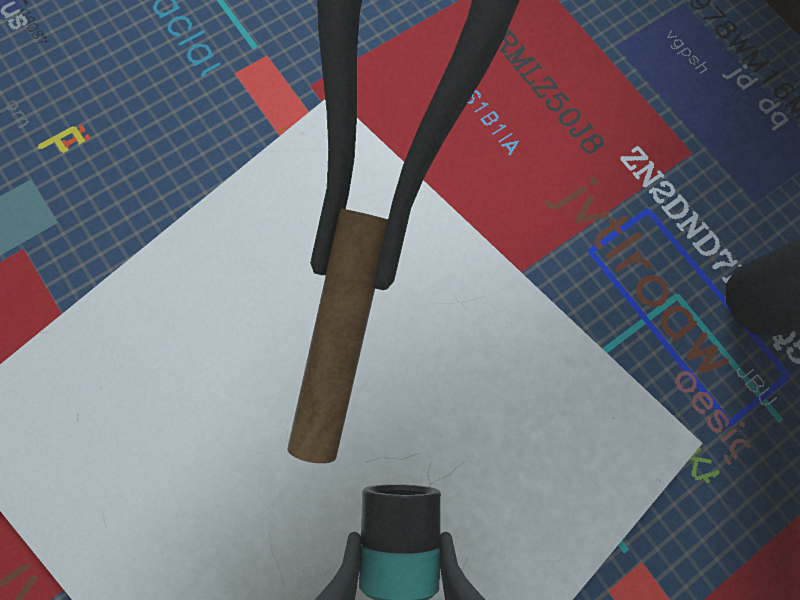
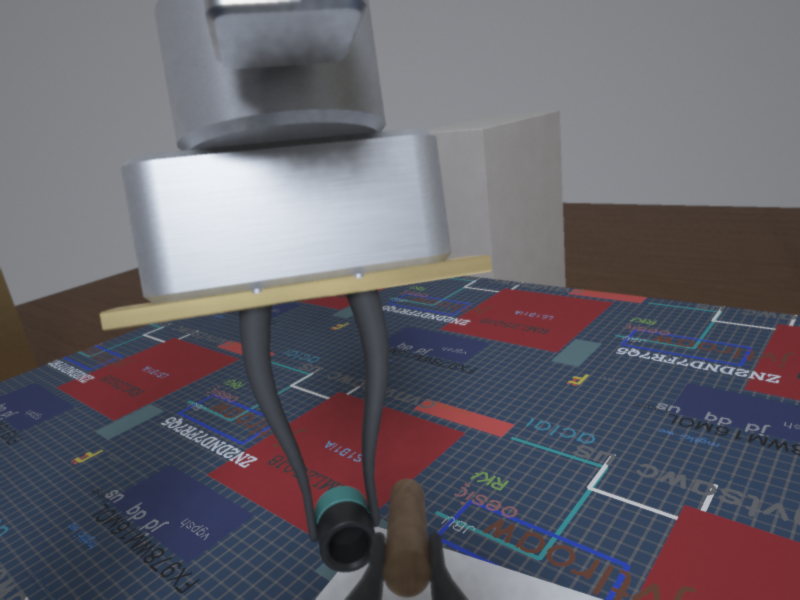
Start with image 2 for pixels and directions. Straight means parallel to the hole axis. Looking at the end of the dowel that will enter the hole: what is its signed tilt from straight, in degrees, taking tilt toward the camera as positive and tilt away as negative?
-17°
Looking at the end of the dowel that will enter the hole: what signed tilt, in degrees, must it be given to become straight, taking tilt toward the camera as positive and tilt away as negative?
17°
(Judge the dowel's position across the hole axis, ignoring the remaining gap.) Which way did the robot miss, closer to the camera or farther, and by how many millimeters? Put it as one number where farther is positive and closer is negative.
-18.4 mm
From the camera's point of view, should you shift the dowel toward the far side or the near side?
The far side
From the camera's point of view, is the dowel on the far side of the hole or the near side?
The near side
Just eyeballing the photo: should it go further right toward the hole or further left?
It should go further left.
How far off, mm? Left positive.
-23.1 mm
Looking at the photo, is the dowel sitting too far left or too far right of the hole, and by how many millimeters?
Too far right, 23.1 mm
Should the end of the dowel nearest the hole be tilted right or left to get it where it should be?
left
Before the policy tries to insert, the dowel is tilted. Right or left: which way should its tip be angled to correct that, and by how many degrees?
Left, 9 degrees
